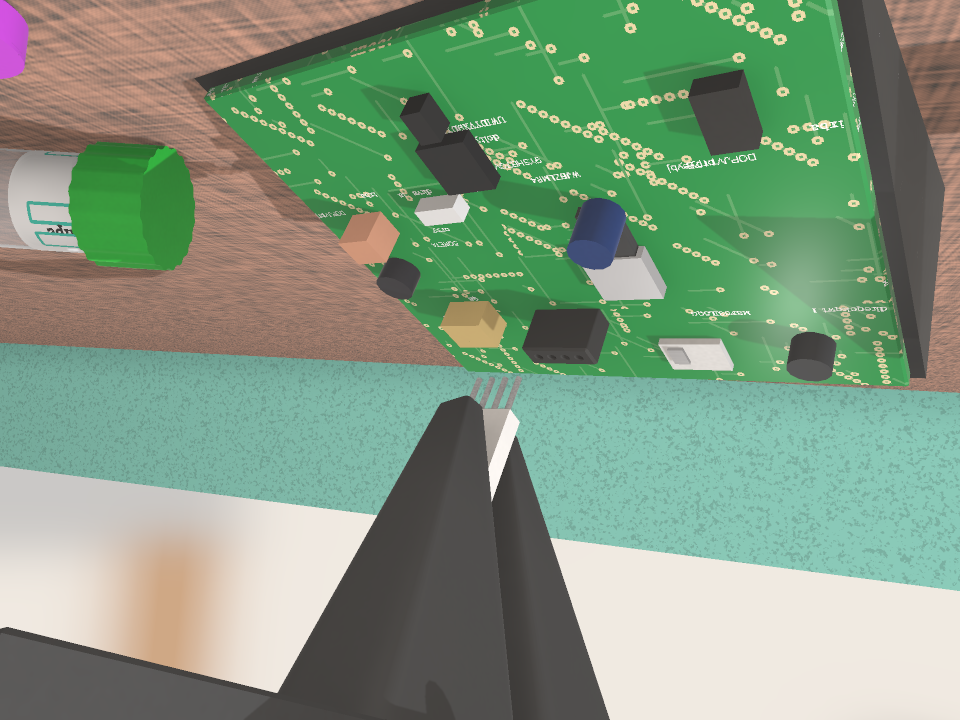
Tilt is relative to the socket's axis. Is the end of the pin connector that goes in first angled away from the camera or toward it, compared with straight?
away
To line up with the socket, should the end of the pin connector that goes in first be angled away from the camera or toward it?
toward
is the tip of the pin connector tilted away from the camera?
yes
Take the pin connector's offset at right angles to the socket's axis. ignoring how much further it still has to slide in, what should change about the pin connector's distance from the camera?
make it closer
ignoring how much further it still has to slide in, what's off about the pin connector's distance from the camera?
it's too far
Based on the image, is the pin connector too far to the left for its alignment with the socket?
Yes
